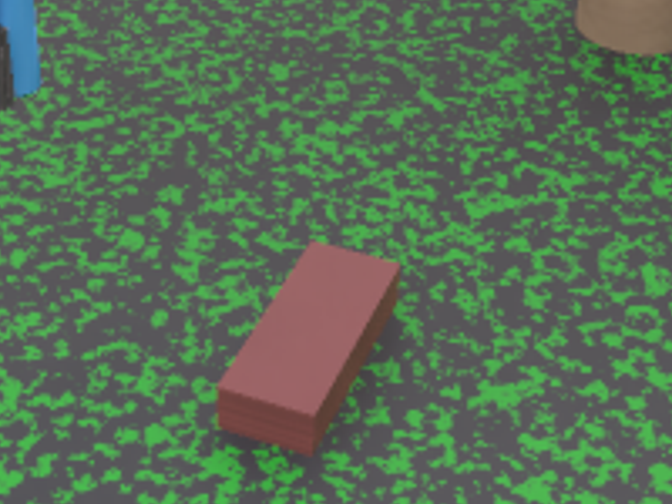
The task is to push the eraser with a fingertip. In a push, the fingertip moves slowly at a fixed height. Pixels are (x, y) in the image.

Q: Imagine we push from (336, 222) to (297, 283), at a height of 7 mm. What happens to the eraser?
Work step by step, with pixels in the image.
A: In the image, it goes mostly down.
The center of mass is at (312, 342).
The push's line passes left of the center of mass.
Pushing down, left of the center of mass, turns it counterclockwise.
Answer: It slides, and turns counterclockwise by about 15° (seen from above).
